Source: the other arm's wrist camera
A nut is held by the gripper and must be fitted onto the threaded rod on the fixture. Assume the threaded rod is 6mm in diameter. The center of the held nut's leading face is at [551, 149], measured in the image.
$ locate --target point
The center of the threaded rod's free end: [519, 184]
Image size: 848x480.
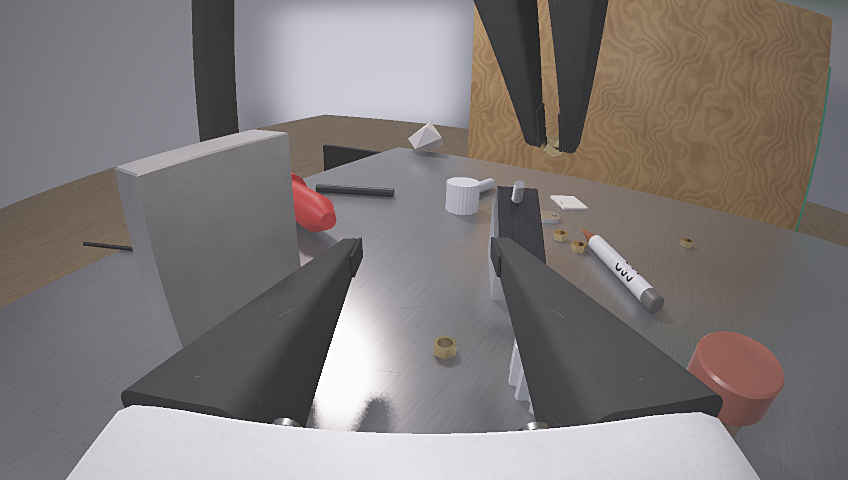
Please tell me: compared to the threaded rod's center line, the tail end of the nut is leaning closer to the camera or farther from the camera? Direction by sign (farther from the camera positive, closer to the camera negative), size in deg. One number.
-3
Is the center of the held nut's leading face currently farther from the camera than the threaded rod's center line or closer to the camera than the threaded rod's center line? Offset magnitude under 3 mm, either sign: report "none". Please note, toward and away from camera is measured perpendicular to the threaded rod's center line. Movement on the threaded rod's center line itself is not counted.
none
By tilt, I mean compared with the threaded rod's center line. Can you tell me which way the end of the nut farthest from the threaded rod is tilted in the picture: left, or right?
Right
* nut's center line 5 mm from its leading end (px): [555, 142]
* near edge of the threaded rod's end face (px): [518, 187]
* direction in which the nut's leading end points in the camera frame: [-0.24, 0.52, 0.82]
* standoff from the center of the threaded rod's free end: 27.4 mm
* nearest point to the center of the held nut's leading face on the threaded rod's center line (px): [527, 143]
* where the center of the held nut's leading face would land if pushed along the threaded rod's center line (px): [541, 189]
